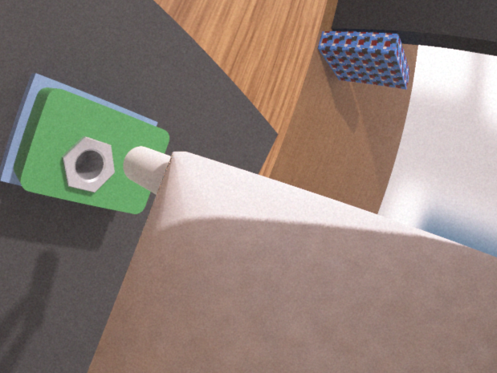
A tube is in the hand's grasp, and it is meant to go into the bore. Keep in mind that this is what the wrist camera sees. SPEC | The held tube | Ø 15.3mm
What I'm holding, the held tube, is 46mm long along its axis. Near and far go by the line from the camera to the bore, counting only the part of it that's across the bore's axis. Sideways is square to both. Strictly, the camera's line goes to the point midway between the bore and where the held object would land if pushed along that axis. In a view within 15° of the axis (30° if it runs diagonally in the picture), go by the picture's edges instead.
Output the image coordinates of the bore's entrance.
[90, 165]

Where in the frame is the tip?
[139, 164]

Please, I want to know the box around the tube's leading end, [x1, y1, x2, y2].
[123, 146, 154, 181]

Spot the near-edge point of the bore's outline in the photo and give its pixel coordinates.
[78, 159]

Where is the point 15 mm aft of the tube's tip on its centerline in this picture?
[157, 172]

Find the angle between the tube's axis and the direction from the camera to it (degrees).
31 degrees

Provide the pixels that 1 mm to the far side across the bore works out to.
1.8

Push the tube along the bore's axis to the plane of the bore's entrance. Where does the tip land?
[106, 148]

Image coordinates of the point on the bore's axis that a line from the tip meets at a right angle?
[120, 185]

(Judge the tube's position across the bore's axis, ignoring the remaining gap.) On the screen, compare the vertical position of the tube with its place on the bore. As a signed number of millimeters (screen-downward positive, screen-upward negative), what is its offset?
-12 mm

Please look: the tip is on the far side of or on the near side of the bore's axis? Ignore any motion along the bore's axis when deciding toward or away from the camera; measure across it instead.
Far side

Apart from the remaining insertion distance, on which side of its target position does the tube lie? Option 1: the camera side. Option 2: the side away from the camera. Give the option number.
2
